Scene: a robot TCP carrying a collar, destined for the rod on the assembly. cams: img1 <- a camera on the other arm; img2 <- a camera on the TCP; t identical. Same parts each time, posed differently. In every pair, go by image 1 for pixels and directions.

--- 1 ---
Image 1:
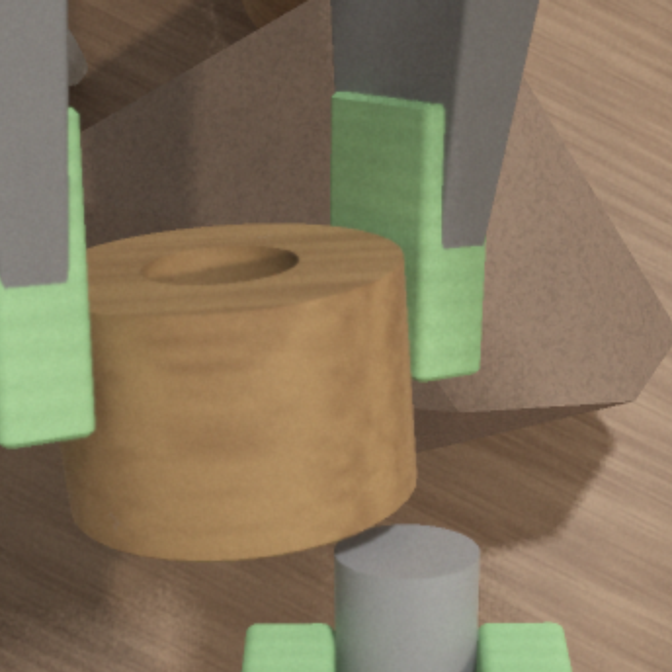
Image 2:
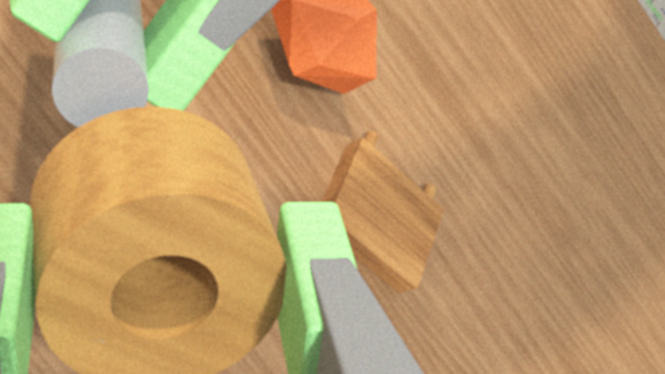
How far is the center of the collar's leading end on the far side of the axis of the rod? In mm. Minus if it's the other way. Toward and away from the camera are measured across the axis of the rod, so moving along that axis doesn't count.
11

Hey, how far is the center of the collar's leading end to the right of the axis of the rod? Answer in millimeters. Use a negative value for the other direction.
-15

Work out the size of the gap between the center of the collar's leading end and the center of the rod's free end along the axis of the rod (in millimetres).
2 mm

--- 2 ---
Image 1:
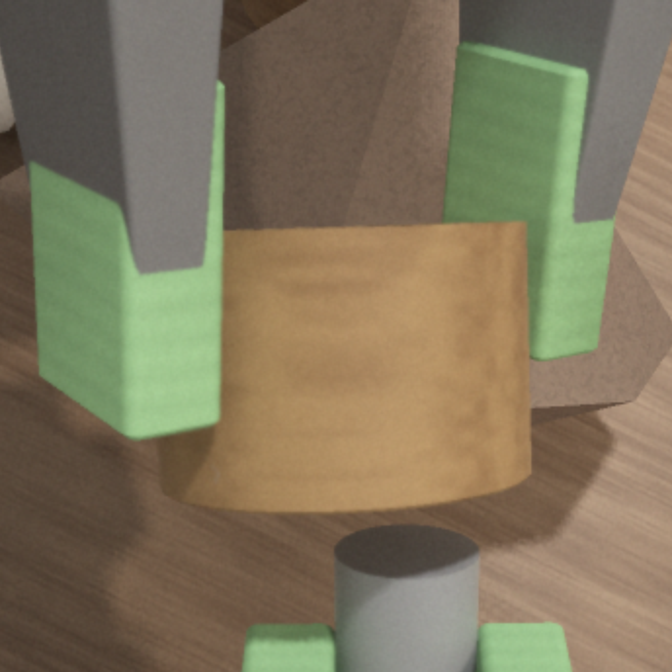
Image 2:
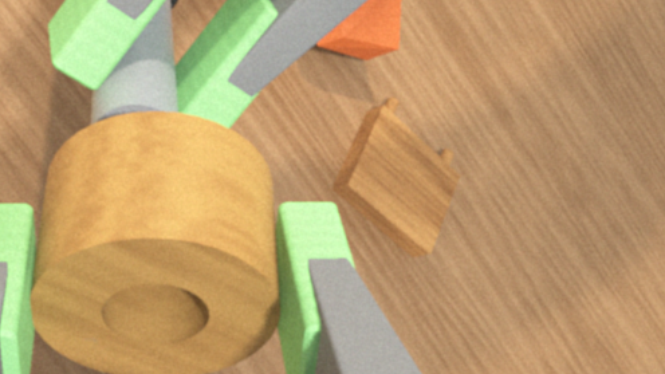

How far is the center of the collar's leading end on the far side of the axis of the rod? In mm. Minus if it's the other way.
1

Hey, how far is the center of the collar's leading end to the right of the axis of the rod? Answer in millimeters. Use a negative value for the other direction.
-5

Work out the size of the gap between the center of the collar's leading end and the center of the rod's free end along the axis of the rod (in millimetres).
7 mm

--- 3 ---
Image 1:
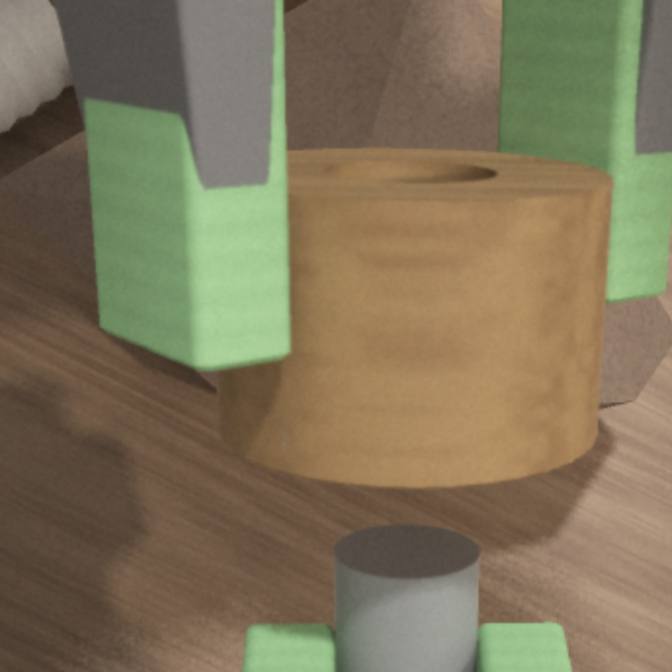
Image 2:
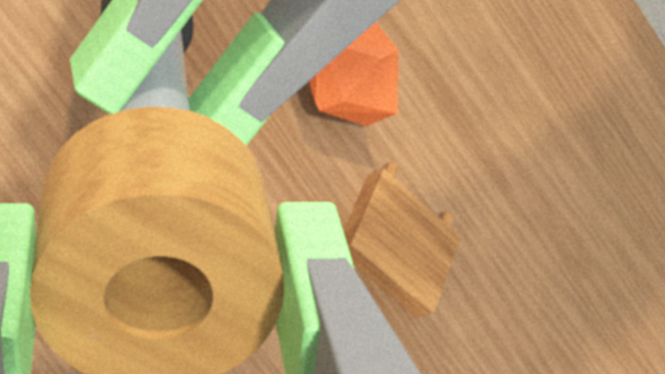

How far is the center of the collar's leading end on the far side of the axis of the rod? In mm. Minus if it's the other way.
0

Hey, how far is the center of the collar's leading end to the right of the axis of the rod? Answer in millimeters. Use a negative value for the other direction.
0

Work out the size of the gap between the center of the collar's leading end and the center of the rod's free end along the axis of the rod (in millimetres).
12 mm

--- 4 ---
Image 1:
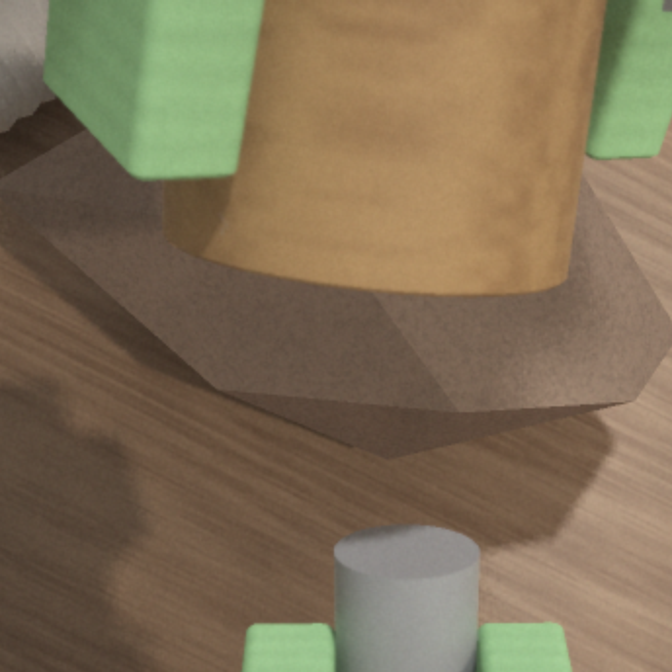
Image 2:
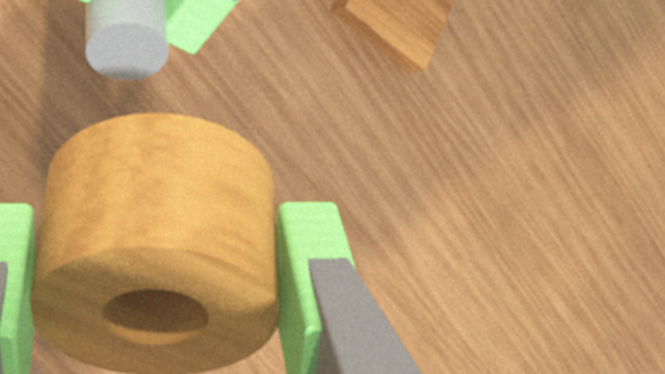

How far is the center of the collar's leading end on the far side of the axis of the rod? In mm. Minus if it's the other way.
-2

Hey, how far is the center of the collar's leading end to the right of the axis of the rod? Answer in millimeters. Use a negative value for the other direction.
-4

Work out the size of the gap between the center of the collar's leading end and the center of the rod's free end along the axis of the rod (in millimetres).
27 mm
